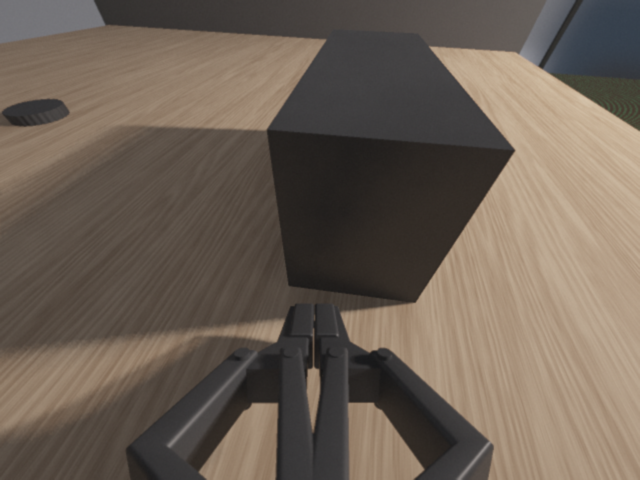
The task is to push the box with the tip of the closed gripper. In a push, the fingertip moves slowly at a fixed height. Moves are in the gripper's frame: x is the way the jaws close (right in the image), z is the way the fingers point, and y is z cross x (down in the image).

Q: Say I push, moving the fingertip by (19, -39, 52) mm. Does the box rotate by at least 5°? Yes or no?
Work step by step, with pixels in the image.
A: The push goes from (314, 317) to (343, 223).
In the image, it goes mostly up.
The center of mass is at (365, 135). Projected to the push's height, it's at (359, 172).
The push's line passes through the center of mass.
Pushing up, through the center of mass, slides it with almost no turn.
Answer: No
